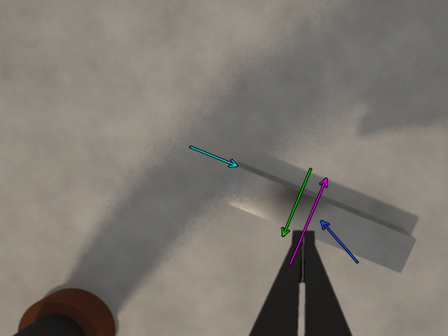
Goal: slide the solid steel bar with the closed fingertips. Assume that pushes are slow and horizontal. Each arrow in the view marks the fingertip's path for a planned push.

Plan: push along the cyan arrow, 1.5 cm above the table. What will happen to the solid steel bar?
It slides along with almost no turn.
